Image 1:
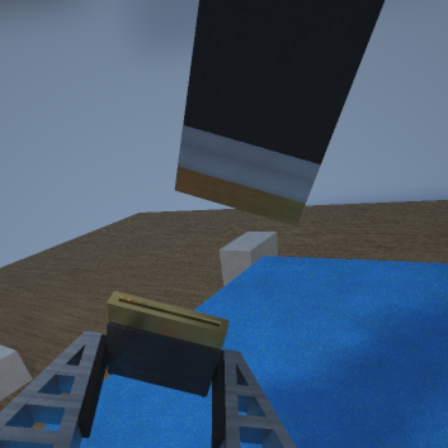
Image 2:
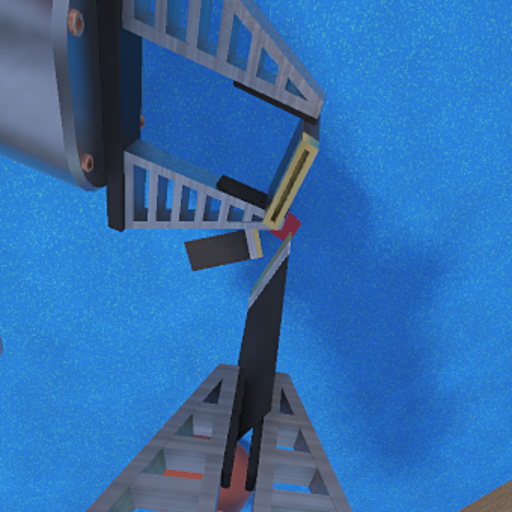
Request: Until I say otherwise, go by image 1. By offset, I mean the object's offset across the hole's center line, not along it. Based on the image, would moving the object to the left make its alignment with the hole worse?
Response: No
